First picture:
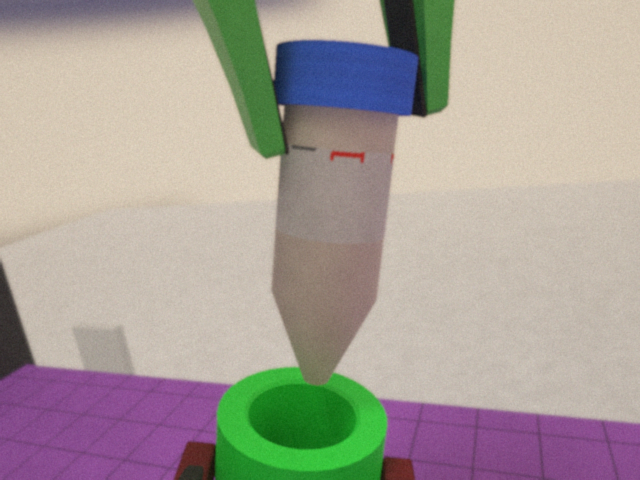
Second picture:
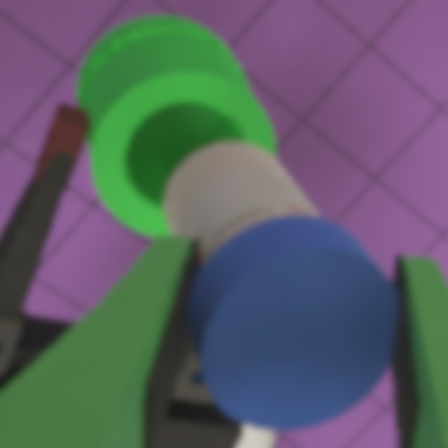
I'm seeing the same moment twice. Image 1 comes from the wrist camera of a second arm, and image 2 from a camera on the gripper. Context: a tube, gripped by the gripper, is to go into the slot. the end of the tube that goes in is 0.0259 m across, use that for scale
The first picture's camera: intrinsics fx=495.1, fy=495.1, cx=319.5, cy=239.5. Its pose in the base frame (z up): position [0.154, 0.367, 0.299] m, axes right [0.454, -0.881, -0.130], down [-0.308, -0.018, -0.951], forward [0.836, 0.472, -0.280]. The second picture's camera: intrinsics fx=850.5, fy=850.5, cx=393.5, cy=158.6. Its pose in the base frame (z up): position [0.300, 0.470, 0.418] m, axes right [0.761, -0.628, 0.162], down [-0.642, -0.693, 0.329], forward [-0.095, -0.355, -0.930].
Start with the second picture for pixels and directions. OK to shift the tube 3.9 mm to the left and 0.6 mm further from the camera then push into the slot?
Yes. It's already straight, so go ahead.

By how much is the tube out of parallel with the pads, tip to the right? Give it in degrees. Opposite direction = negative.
-19
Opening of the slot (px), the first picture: [302, 410]
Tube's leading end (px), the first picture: [315, 378]
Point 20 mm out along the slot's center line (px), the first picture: [308, 338]
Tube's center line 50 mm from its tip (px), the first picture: [334, 183]
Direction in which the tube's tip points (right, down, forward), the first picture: [-0.09, 0.97, 0.22]
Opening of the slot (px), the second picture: [186, 159]
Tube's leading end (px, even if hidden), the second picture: [207, 162]
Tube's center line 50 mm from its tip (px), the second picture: [260, 258]
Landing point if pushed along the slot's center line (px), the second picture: [201, 150]
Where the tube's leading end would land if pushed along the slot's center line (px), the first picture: [313, 404]

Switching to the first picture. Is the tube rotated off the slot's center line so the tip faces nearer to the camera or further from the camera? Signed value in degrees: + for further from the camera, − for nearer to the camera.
-3

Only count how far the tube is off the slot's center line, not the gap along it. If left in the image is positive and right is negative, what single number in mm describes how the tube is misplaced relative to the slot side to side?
-2.6 mm

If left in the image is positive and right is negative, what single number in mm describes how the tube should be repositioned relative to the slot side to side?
+2.6 mm
